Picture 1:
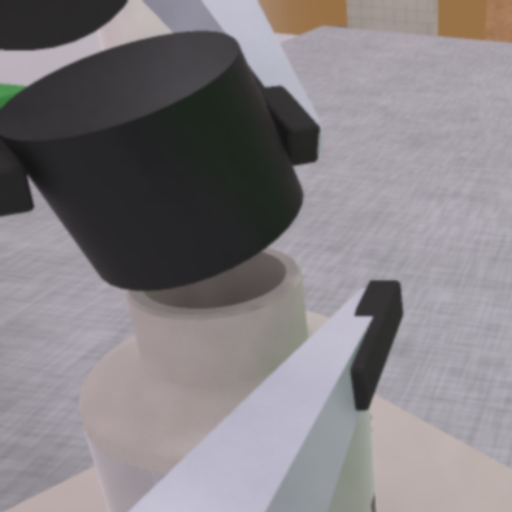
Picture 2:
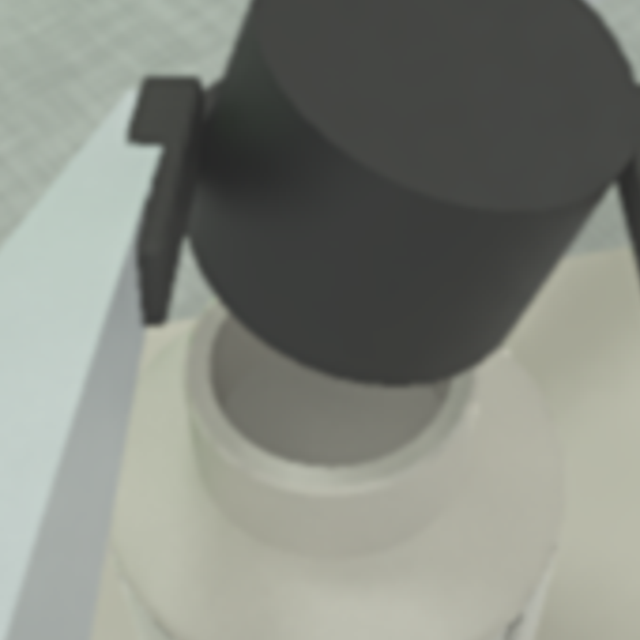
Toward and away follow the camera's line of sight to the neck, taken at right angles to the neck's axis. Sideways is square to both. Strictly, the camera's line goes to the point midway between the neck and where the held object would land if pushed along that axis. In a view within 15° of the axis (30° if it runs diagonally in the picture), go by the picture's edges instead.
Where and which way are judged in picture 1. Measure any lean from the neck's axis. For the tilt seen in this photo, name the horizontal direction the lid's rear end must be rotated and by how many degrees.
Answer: Right, 17°

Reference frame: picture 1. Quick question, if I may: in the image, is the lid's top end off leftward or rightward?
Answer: It is off 17° leftward.

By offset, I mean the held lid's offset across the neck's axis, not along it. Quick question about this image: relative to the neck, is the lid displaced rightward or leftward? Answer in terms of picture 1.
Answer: It's displaced leftward.

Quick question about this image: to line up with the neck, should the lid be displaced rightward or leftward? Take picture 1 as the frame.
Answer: It should be displaced rightward.

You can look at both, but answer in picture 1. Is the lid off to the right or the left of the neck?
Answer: It's off to the left.

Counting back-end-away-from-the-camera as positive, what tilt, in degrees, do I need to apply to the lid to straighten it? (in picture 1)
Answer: 6 degrees

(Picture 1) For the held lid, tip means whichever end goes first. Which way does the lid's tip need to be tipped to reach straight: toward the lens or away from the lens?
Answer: Toward the lens, by 6°.

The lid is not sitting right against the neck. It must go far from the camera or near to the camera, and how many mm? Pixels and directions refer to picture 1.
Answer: Far from the camera, by 7 mm.

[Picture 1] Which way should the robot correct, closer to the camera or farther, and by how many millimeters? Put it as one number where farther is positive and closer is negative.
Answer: +7 mm

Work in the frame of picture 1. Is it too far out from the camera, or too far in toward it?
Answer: Too far in toward the camera, 7 mm.
